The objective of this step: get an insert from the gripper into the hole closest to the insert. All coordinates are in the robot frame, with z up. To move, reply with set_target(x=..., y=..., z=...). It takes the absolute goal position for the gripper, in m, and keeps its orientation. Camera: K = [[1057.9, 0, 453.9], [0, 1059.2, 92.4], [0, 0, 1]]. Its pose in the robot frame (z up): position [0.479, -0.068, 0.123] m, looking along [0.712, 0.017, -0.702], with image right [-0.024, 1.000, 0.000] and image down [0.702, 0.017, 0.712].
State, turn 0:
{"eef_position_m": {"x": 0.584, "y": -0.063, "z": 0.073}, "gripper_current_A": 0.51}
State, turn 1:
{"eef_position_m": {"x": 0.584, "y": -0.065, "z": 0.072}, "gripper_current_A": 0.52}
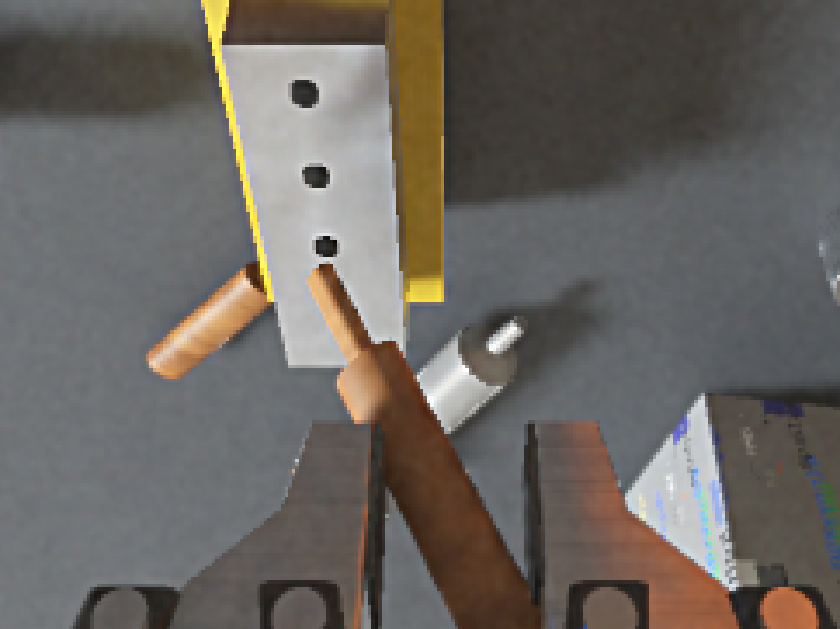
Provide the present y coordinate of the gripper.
-0.065 m
